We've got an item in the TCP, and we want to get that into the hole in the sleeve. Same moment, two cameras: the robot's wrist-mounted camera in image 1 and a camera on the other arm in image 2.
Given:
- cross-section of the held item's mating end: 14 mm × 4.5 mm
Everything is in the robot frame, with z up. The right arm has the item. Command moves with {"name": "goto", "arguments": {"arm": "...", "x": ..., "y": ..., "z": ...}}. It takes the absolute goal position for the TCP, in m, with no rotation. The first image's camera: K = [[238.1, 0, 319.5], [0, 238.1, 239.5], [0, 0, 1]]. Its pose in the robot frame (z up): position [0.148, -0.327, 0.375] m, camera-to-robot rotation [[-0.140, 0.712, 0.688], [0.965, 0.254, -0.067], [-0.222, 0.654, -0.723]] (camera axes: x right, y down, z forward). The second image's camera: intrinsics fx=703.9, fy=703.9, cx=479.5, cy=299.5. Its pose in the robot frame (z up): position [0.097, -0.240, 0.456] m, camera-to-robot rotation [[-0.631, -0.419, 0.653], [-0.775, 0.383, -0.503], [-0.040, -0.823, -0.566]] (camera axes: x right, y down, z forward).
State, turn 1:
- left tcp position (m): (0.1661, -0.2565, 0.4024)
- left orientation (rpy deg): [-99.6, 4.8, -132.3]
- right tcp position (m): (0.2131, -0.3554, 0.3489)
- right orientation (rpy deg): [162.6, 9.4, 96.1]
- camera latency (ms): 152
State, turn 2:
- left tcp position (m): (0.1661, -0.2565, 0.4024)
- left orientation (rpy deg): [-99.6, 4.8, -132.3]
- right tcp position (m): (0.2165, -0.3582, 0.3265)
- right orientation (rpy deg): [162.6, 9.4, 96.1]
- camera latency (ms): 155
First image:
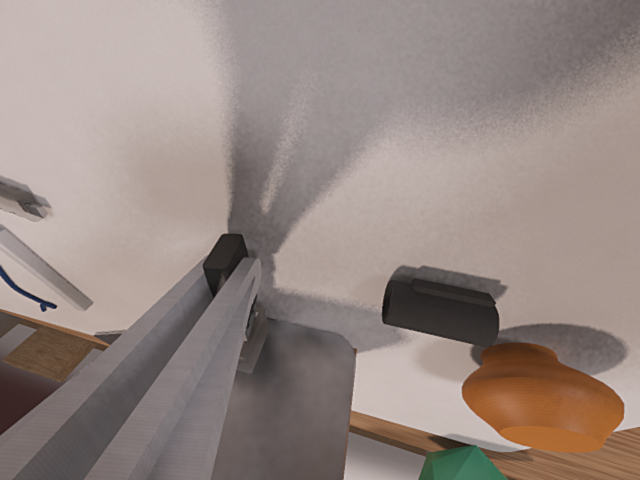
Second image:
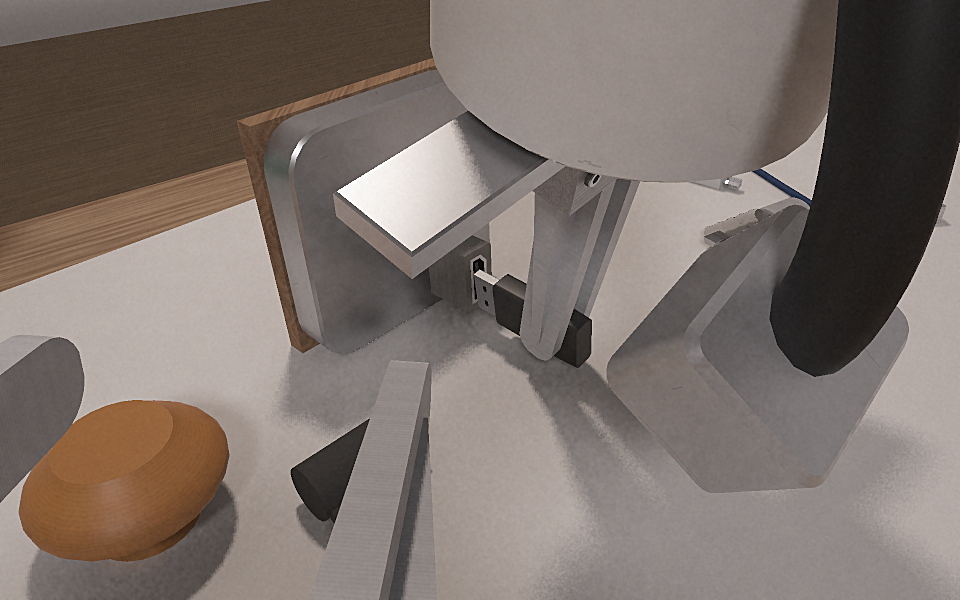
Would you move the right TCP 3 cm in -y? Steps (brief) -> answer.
Now at (0.2165, -0.3582, 0.3265)
Move by (0.0000, -0.0300, 0.0000)
x: 0.2165 + 0.0000 = 0.2165
y: -0.3582 - 0.0300 = -0.3882
z: 0.3265 + 0.0000 = 0.3265
=> {"name": "goto", "arguments": {"arm": "right", "x": 0.2165, "y": -0.3882, "z": 0.3265}}

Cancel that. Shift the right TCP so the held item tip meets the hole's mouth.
{"name": "goto", "arguments": {"arm": "right", "x": 0.2198, "y": -0.3604, "z": 0.3272}}

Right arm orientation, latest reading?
[162.6, 9.4, 96.1]
